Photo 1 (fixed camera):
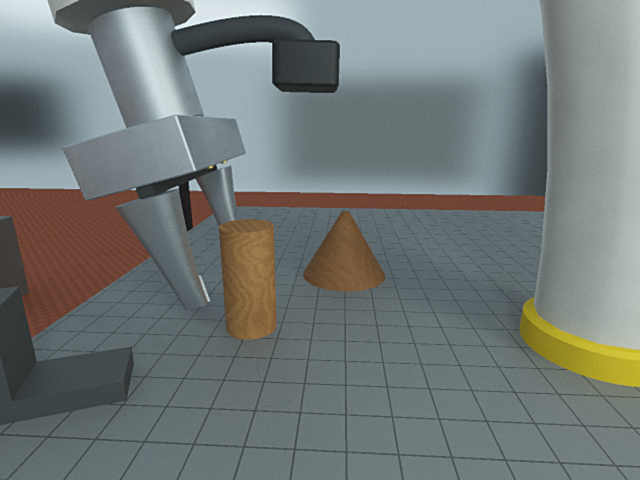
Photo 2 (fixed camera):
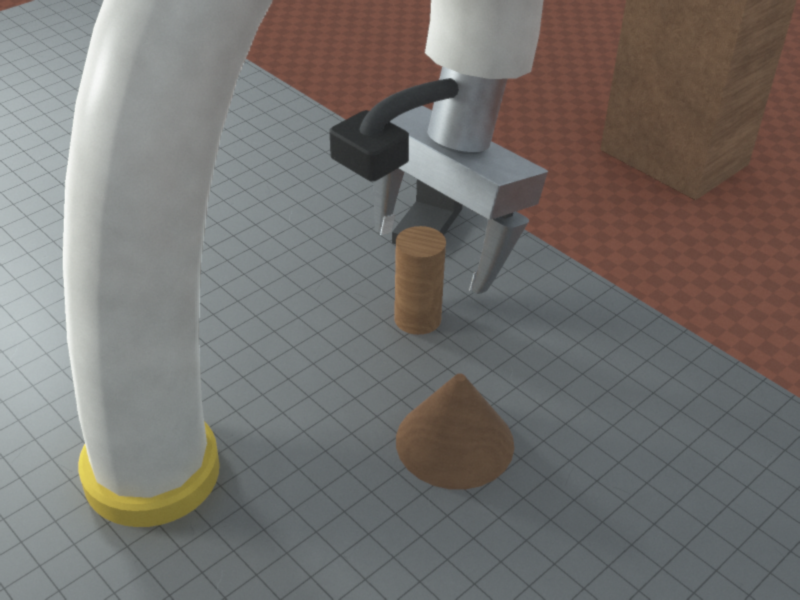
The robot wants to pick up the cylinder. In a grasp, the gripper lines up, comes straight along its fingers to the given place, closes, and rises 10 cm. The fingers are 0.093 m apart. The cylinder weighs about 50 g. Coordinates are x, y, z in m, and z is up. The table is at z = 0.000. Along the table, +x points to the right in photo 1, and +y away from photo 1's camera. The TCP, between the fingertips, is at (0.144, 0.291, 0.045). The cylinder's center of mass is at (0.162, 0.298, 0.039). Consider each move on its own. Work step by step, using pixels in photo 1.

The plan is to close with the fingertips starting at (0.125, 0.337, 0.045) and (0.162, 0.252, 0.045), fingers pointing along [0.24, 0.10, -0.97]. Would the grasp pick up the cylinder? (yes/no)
Open fingertips: (211, 251) and (234, 296)
Their height above the table: 0.045 m
Way in: clear.
The fingers overlap it by 0.022 m from their tips.
They meet a corner or a slope.
That's too steep for friction to hold.
Answer: no

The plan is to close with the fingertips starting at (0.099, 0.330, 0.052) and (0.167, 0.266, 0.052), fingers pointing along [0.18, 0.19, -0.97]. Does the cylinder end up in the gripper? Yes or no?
Open fingertips: (174, 246) and (246, 277)
Their height above the table: 0.052 m
Way in: clear.
The fingers overlap it by 0.017 m from their tips.
They only catch its edge, so the first finger pushes it aside.
Answer: No

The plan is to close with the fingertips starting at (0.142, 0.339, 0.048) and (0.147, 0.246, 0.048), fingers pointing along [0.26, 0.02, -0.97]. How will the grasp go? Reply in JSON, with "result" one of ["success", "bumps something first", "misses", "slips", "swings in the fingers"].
Open fingertips: (232, 248) and (207, 297)
Their height above the table: 0.048 m
Way in: clear.
The fingers overlap it by 0.025 m from their tips.
They meet a corner or a slope.
That's too steep for friction to hold.
Answer: {"result": "slips"}

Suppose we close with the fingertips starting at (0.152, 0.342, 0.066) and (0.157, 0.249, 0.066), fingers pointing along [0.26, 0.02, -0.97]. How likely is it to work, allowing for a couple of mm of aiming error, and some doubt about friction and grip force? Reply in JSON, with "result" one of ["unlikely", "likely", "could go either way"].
Open fingertips: (244, 225) and (223, 265)
Their height above the table: 0.066 m
Way in: clear.
The fingers overlap it by 0.013 m from their tips.
Width at the pads: 0.035 m
Once gripped, the pads press on it about 5° from head-on.
Weight: about 50 g
Center of mass: (249, 277)
The pads can hold that.
Answer: {"result": "likely"}

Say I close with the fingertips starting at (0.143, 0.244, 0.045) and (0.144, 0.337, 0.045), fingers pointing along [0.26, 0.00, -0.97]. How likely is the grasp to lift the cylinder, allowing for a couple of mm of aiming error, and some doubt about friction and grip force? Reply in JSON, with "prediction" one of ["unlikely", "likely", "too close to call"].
Open fingertips: (200, 303) and (235, 252)
Their height above the table: 0.045 m
Way in: clear.
The fingers overlap it by 0.024 m from their tips.
They meet a corner or a slope.
That's too steep for friction to hold.
Answer: {"prediction": "unlikely"}
